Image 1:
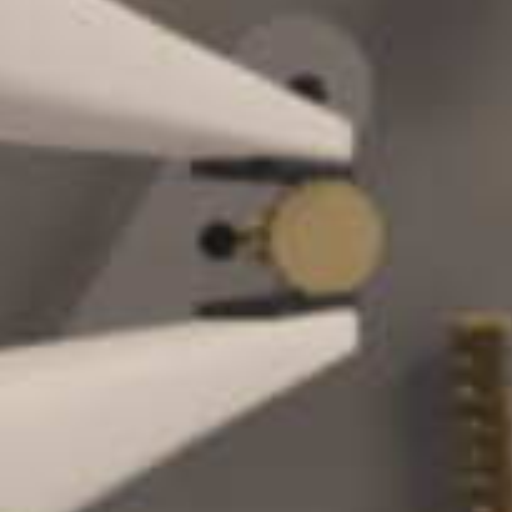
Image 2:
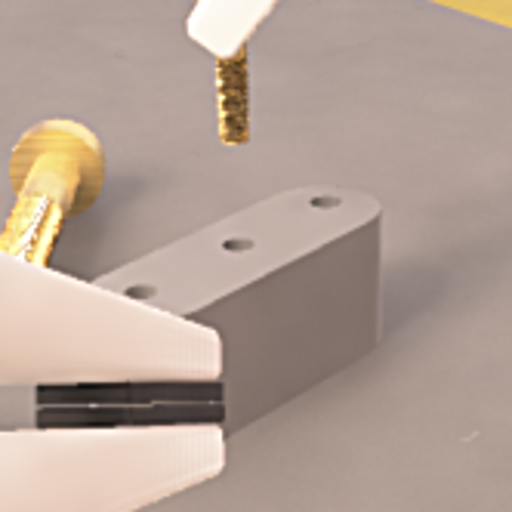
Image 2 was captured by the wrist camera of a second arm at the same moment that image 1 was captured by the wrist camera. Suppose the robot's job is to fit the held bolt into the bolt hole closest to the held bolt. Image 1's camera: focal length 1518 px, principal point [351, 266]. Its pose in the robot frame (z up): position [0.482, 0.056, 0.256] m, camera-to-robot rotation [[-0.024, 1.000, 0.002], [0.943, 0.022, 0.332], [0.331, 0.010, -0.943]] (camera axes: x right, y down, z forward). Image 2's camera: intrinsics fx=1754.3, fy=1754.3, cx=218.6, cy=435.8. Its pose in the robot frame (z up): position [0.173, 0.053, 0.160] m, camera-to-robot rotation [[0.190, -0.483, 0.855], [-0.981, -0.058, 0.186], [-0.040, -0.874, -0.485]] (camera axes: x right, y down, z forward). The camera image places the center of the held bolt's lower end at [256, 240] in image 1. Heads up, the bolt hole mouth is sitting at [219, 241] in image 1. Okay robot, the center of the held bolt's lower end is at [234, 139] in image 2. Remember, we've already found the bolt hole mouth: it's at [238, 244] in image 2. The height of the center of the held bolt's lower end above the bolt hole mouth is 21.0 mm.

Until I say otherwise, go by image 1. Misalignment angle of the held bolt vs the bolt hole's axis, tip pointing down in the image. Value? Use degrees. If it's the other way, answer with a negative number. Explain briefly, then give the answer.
Tip at [256, 240]
30 mm back along its center line: [323, 237]
If it were straight, that would be at [323, 238]
The difference has a component of 1.2 px up in the image
At about 8.21 px/mm, that's 1.2 / 8.21 = 0.1 mm
Its tail end leans asin(0.1 / 30) = 0° that way
So: 0
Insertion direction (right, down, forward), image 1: [-0.33, -0.01, 0.94]
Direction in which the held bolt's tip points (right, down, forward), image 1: [-0.33, 0.00, 0.94]
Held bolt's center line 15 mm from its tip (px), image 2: [231, 60]
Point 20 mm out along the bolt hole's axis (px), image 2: [234, 145]
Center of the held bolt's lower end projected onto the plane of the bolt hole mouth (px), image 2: [238, 244]
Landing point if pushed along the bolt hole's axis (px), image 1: [218, 241]
